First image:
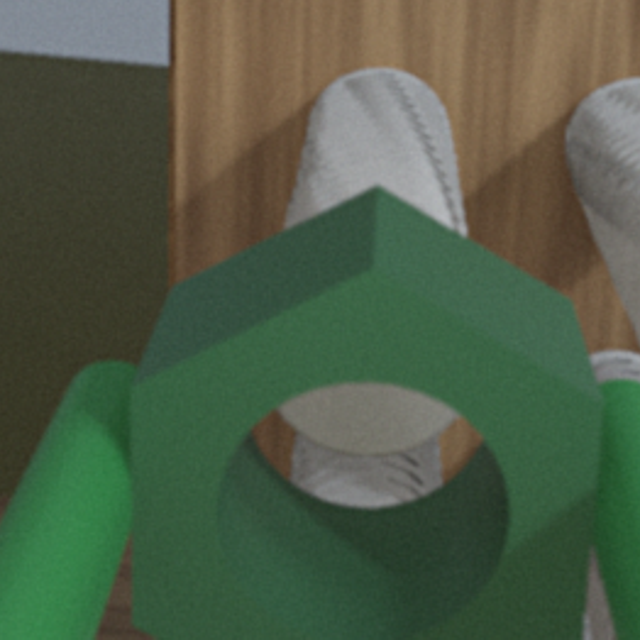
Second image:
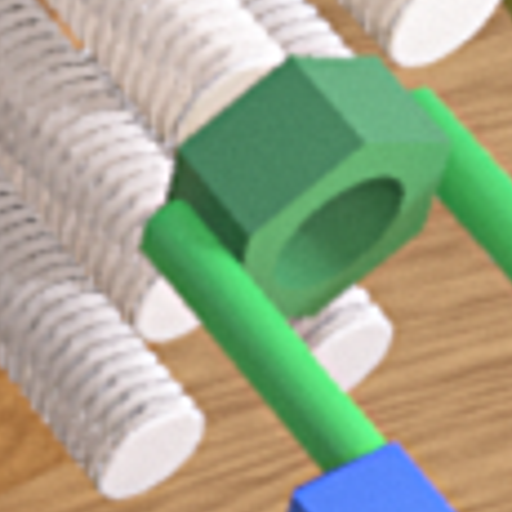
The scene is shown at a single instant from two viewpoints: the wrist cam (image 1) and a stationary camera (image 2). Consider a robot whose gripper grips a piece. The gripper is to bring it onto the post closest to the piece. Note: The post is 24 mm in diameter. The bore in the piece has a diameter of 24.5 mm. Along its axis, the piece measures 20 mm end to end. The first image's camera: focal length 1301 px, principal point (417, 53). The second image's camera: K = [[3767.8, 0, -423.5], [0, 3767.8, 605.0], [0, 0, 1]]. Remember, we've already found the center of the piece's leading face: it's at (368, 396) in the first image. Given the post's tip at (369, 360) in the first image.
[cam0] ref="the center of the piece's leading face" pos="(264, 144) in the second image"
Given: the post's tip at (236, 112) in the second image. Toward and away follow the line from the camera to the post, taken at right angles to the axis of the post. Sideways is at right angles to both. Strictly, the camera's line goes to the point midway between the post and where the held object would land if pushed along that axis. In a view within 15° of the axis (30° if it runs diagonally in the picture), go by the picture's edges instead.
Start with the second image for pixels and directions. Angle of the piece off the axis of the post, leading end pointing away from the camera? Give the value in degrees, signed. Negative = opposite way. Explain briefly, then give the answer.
If it were straight, the piece would be seen about 63° from end-on
It's seen about 63° from end-on
Its back end leans 63 - 63 = 0°
So: 0
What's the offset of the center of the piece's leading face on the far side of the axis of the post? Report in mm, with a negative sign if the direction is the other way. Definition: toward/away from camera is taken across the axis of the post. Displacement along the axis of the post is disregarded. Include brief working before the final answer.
The second image: leading end at (264, 144), post at (236, 112)
The first image: leading end at (368, 396), post at (369, 360)
Let g be the gap along the axis, d the offset away from the second image's camera, and s the offset to the right in the second image
s ≈ 0.1 mm
In the second image it looks 6.8 mm out along the axis: 0.89 g + 0.46 d = 6.8
In the first image it looks 0.1 mm across the axis (right is positive): 0.53 d + 0.85 s = 0.1
Solving: g = 7.6 mm, d = 0.0 mm
So: 0.0
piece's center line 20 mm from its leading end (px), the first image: (363, 514)
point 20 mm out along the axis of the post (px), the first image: (365, 463)
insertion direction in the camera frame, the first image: [-0.02, -0.23, 0.97]
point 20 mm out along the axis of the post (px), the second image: (309, 197)
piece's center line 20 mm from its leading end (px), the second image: (337, 231)
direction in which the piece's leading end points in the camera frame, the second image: [-0.49, -0.74, 0.46]
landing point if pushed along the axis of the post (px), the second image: (236, 112)
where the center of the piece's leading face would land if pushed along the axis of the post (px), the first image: (370, 360)
